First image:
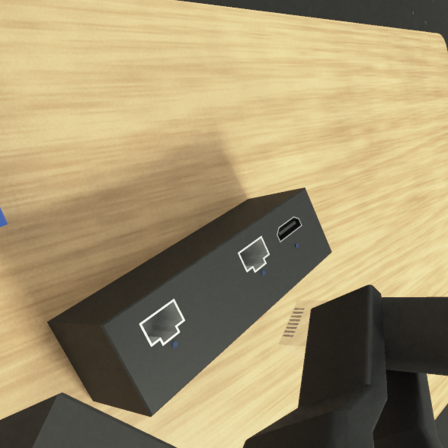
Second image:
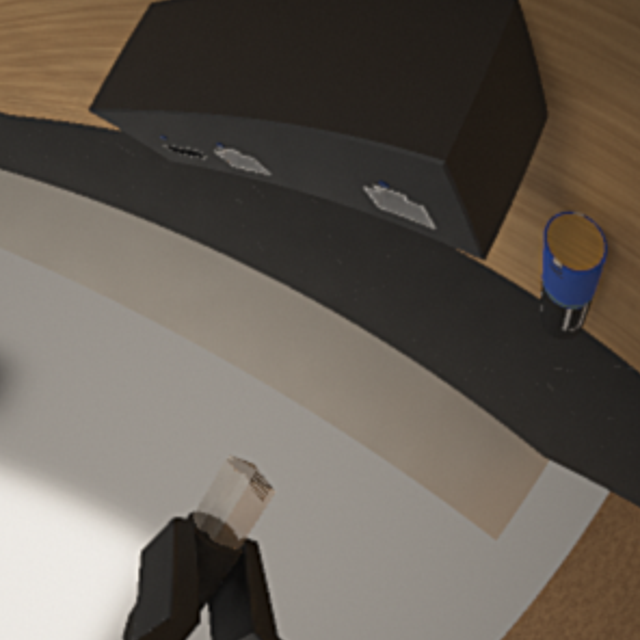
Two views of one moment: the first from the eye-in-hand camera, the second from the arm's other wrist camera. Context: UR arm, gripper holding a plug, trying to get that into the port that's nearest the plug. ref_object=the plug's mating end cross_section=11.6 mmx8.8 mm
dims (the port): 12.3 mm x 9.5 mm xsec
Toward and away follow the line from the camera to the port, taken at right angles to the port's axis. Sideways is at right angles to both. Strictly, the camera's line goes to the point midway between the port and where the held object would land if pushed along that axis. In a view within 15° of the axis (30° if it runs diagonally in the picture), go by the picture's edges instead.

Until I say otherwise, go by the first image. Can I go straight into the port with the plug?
Not yet. Roll the plug 26 degrees clockwise, as seen from its rear end. Then guide it straight in.
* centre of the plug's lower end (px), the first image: (295, 328)
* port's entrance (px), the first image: (162, 322)
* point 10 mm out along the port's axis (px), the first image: (180, 322)
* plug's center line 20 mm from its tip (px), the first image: (359, 331)
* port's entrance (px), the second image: (399, 207)
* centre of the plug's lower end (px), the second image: (252, 472)
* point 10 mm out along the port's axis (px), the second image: (378, 248)
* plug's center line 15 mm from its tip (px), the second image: (216, 530)
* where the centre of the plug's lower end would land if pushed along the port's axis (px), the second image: (400, 207)
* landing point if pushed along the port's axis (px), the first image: (162, 322)
